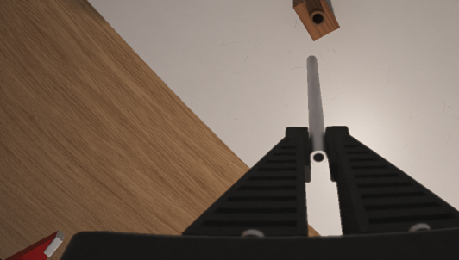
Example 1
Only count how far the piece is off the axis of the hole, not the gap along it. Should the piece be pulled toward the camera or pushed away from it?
pulled

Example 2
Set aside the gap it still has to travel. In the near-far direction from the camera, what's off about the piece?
It's too far from the camera.

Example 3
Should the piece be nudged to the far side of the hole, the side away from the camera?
No

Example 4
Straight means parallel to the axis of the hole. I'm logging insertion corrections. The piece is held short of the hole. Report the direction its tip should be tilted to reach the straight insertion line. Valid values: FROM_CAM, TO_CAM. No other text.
TO_CAM

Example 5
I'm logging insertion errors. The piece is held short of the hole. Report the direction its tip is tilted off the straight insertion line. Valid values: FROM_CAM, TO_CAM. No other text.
FROM_CAM

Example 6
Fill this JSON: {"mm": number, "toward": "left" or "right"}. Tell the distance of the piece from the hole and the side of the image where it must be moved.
{"mm": 9.6, "toward": "right"}

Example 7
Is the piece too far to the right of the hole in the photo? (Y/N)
N

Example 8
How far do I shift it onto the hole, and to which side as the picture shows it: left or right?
9.6 mm to the right
